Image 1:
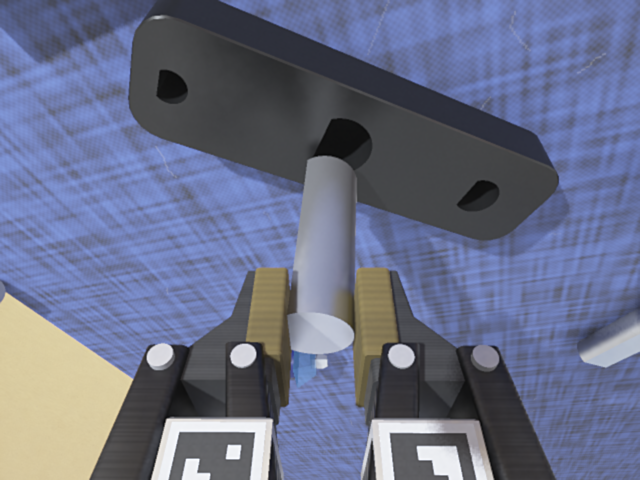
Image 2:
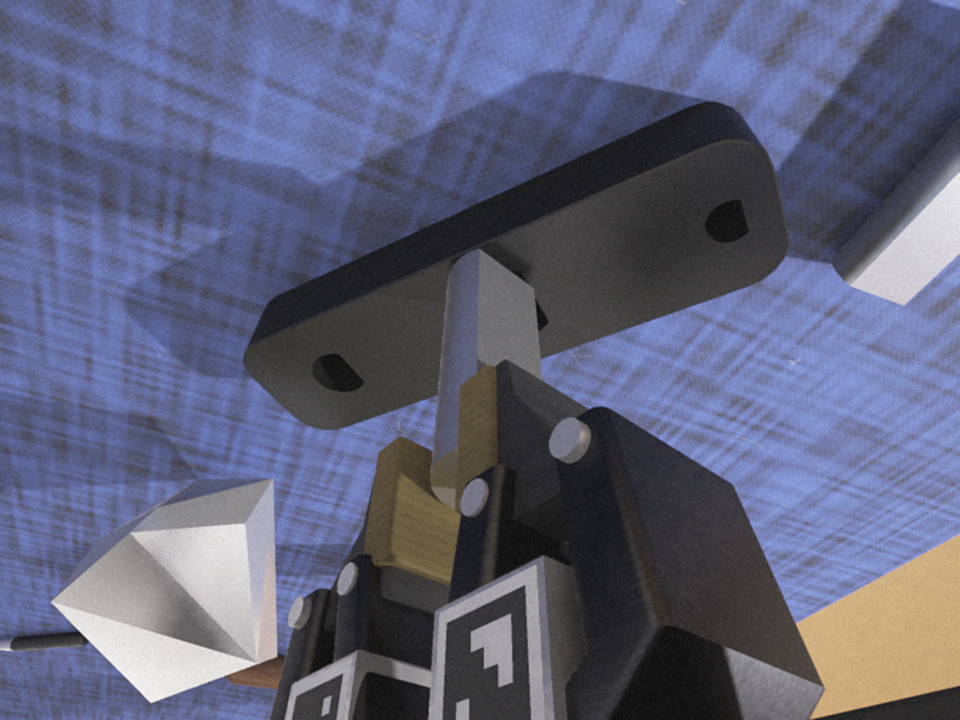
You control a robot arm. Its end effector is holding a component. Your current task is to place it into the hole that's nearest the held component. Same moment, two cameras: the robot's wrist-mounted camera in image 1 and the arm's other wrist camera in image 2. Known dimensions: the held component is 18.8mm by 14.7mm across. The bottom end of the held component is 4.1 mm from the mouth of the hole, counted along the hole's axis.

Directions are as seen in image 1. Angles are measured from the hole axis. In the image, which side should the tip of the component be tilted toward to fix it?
Left
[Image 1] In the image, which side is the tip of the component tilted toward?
Right
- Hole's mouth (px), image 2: (511, 306)
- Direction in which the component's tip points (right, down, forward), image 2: [0.01, -0.66, 0.75]
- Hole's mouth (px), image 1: (338, 147)
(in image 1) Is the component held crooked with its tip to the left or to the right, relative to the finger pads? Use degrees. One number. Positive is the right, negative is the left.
3
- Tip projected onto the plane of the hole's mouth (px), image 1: (325, 172)
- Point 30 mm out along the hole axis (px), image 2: (512, 402)
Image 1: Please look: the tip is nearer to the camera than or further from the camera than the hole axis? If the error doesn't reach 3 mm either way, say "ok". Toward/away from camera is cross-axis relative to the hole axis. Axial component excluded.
Further
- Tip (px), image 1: (325, 180)
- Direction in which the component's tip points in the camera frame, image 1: [0.07, -0.75, 0.65]
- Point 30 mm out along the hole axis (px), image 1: (339, 220)
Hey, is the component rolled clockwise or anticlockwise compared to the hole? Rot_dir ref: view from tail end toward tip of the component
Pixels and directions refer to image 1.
Anticlockwise
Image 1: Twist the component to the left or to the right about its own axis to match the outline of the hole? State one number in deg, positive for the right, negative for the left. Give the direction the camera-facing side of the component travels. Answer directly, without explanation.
22
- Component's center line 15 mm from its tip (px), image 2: (491, 328)
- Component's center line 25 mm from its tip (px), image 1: (320, 242)
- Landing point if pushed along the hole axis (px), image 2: (491, 274)
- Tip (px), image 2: (490, 285)
